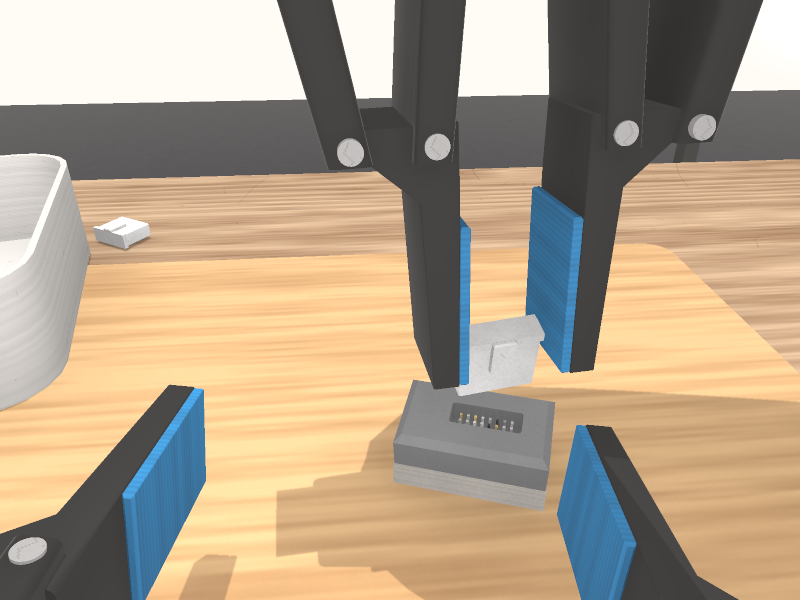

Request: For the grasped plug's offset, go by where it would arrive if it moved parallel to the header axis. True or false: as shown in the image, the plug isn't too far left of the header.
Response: True
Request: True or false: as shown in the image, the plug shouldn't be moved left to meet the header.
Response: False
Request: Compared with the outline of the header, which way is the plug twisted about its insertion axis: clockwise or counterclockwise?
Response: It's twisted counterclockwise.
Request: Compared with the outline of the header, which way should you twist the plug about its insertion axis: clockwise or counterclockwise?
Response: Twist it clockwise.
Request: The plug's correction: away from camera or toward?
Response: Away from the camera.
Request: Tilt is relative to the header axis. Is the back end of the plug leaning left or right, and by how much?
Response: Right, 3°
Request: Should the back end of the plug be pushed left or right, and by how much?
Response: Left, 3°
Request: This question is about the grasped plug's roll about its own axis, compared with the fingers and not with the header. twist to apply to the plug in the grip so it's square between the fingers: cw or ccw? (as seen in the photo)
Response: cw
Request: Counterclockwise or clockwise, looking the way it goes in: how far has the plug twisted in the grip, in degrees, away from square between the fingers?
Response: counterclockwise, 4 degrees
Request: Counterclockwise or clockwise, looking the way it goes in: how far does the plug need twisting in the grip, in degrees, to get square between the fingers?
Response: clockwise, 4 degrees
